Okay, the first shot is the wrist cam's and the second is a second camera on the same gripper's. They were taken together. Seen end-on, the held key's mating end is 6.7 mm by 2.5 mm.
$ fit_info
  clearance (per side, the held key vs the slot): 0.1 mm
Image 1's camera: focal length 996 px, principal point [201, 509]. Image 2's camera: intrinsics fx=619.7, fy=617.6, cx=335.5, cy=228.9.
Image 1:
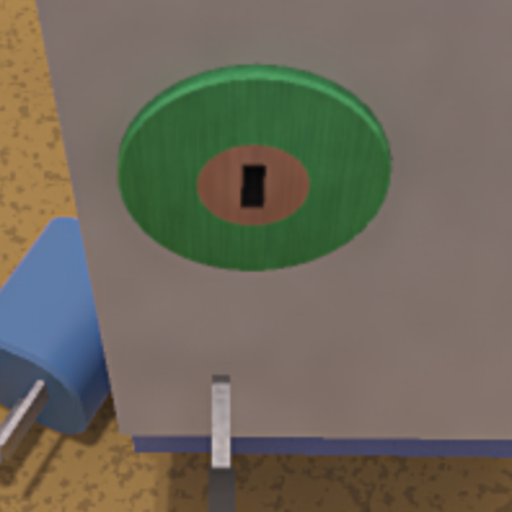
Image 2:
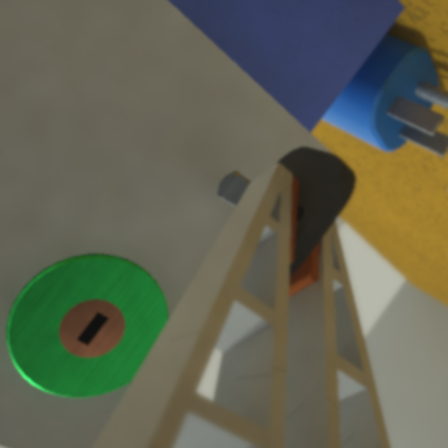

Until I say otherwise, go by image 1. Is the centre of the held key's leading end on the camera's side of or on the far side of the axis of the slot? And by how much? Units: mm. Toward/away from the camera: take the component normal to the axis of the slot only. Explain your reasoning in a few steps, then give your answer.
Image 1: leading end at [220, 378], slot at [253, 186]
Image 2: leading end at [226, 183], slot at [92, 328]
Let g be the gap along the axis, d the offset away from image 1's camera, and s the offset to the right in image 1
s ≈ -3.8 mm
In image 1 it looks 27.6 mm out along the axis: 0.73 g + 0.68 d + 0.01 s = 27.6
In image 2 it looks -18.2 mm out along the axis: 0.41 g - 0.52 d - 0.75 s = -18.2
Solving: g = 0.1 mm, d = 40.5 mm
Answer: 40.5 mm to the far side
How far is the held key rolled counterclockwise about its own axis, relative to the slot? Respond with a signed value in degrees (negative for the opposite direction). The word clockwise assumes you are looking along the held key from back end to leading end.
-1
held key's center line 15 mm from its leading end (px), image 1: [221, 467]
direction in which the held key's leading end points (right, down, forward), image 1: [0.01, -0.91, 0.42]
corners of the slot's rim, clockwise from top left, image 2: [97, 311], [109, 317], [88, 345], [76, 339]
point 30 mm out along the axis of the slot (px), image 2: [121, 397]
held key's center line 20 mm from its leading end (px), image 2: [261, 200]
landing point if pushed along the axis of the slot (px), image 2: [226, 182]
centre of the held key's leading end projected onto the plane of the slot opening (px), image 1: [220, 377]
